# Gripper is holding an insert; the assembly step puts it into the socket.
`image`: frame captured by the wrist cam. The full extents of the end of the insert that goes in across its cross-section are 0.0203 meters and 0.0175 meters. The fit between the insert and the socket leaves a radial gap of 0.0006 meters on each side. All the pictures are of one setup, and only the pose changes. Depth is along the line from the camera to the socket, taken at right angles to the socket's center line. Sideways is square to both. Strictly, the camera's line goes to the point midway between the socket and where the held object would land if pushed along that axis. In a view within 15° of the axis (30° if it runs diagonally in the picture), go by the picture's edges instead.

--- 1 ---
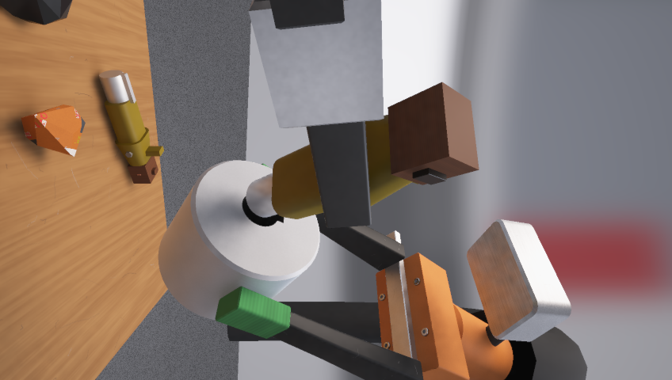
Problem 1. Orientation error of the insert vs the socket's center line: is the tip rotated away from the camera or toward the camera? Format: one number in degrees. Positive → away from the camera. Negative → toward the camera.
14

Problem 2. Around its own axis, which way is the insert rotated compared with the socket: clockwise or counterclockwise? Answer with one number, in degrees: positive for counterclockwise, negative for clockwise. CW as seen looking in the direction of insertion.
17

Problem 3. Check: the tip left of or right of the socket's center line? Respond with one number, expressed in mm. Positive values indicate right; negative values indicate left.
-3
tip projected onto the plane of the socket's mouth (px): x=255, y=206
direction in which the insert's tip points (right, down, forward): [-0.68, 0.22, 0.70]

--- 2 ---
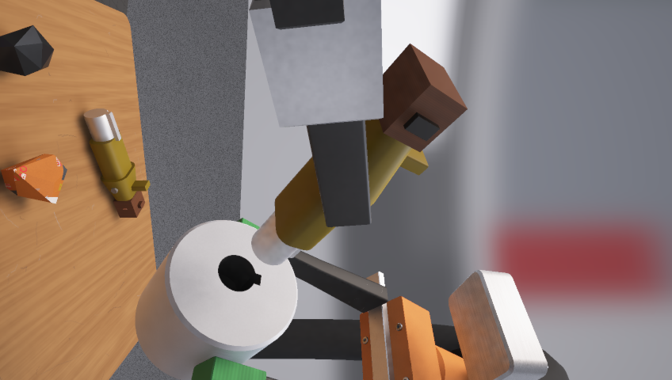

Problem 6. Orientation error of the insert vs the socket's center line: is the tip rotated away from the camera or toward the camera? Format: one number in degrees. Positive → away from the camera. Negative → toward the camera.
-3

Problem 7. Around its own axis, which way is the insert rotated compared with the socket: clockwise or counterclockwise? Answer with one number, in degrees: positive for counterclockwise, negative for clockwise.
7

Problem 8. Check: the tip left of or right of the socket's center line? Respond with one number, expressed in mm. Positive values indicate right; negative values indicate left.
2
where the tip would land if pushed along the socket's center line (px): x=242, y=274
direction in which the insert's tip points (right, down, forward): [-0.59, 0.59, 0.55]

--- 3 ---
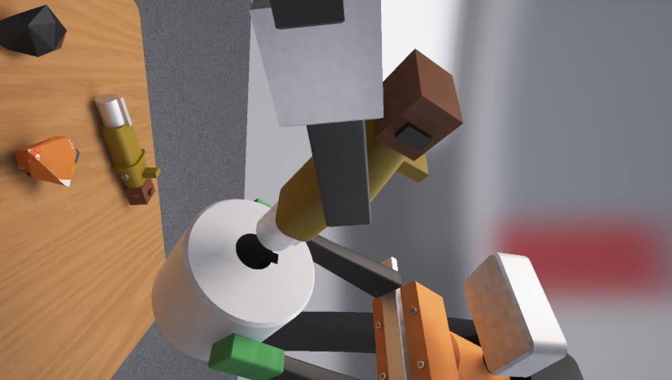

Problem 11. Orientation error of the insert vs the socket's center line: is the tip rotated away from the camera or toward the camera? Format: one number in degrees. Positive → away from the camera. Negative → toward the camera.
4

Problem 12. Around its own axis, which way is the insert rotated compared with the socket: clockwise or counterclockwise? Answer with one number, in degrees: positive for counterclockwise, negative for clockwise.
0

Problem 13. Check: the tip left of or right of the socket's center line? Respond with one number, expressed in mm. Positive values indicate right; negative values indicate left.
1
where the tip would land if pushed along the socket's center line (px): x=258, y=249
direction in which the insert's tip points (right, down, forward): [-0.57, 0.49, 0.66]

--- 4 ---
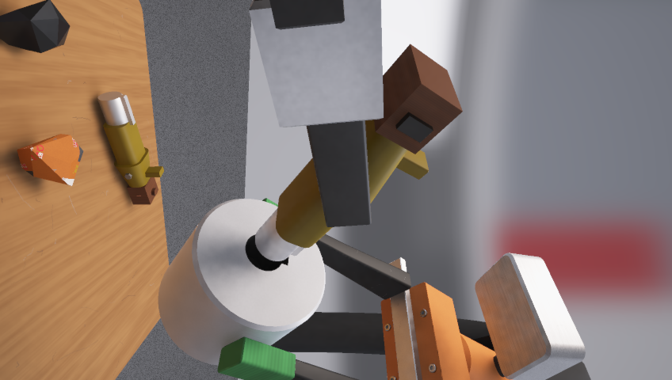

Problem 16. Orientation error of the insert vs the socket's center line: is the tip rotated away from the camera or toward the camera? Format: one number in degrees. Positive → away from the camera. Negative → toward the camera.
0

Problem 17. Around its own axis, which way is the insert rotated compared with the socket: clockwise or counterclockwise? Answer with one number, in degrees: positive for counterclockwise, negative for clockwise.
0

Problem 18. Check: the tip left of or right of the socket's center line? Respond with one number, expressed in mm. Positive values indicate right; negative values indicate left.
0
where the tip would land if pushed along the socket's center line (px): x=264, y=252
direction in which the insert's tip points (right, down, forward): [-0.57, 0.56, 0.60]

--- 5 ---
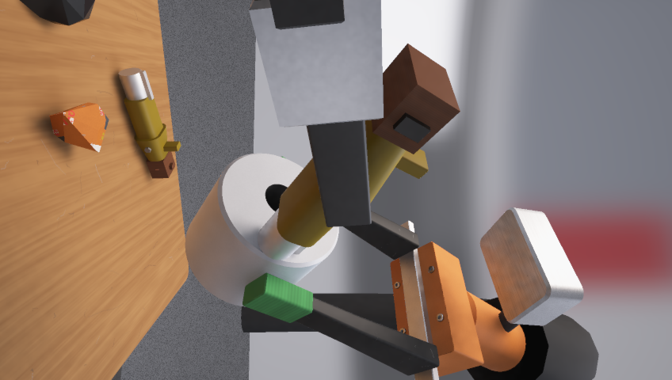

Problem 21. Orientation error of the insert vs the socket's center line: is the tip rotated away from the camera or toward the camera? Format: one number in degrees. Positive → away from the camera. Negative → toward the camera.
0

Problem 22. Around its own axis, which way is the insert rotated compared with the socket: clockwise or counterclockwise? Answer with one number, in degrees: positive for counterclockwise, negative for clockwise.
0
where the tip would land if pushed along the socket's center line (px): x=274, y=243
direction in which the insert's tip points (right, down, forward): [-0.55, 0.56, 0.62]

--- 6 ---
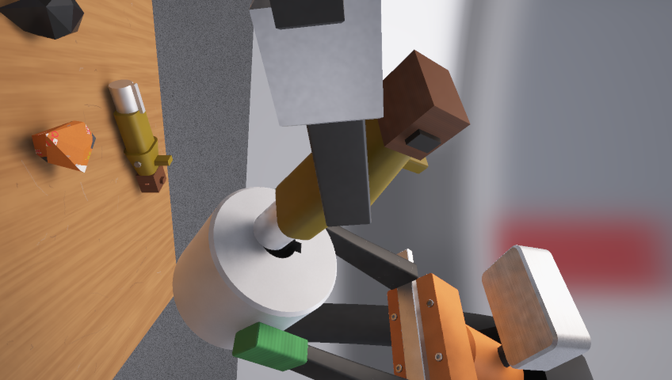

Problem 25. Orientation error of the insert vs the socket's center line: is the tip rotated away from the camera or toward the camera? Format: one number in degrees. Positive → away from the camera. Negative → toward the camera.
3

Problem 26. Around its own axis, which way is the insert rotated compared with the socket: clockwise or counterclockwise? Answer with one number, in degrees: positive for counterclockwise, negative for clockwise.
13

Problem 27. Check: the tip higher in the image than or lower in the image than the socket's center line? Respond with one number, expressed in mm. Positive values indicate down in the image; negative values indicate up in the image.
-5
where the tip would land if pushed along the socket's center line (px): x=266, y=235
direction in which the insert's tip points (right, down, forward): [-0.59, 0.48, 0.64]

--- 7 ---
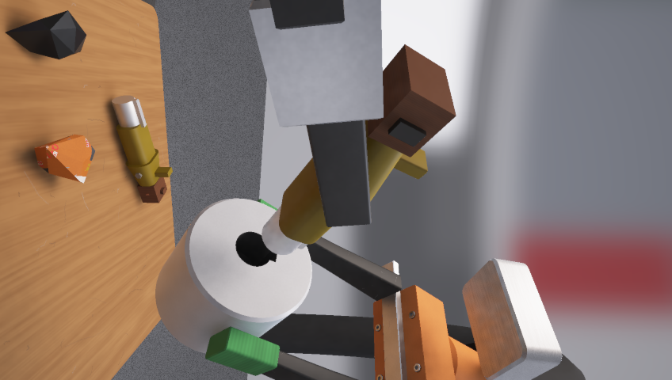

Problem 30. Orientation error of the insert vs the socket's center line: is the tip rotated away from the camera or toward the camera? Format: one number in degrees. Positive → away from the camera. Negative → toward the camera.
4

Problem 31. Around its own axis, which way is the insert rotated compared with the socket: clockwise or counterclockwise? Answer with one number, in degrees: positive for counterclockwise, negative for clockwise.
3

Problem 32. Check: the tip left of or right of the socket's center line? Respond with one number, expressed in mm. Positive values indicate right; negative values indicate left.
5
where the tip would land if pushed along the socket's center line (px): x=260, y=257
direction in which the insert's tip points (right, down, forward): [-0.52, 0.53, 0.67]

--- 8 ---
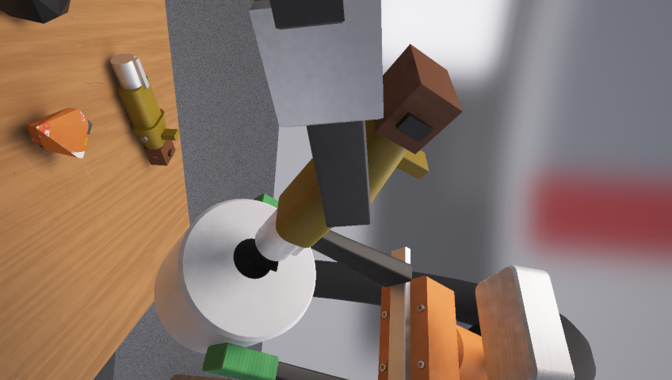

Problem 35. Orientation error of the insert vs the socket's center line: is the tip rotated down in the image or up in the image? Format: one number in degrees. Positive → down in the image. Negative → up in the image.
11

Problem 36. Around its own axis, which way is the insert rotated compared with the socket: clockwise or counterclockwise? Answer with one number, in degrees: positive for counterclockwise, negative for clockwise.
0

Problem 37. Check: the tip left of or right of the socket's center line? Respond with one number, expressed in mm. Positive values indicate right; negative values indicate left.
4
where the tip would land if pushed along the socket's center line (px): x=262, y=251
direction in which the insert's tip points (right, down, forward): [-0.57, 0.56, 0.60]
